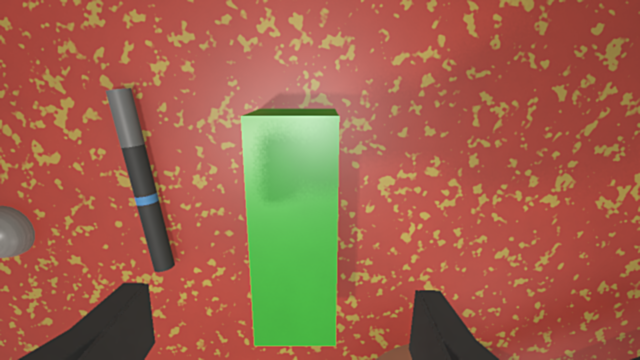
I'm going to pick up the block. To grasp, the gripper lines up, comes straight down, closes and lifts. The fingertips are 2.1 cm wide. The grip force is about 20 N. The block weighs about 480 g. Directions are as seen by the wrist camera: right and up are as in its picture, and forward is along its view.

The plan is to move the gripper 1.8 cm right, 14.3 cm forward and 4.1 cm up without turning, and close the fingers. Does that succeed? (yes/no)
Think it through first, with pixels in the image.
Open fingertips: (273, 179) and (384, 182)
Their height above the table: 2.1 cm
Way in: a finger hits the block at (263, 214).
Answer: no
